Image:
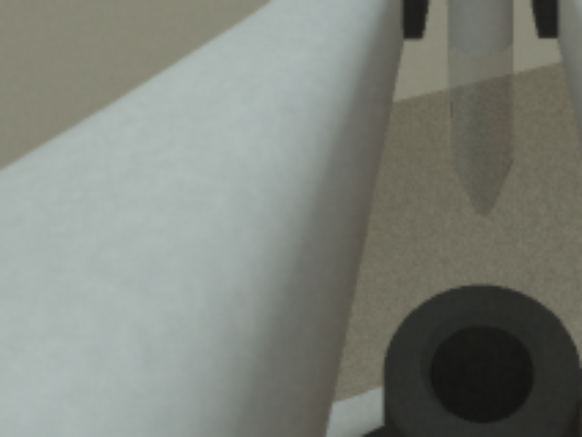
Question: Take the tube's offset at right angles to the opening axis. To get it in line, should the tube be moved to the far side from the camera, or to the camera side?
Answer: To the camera side, 21.3 mm.
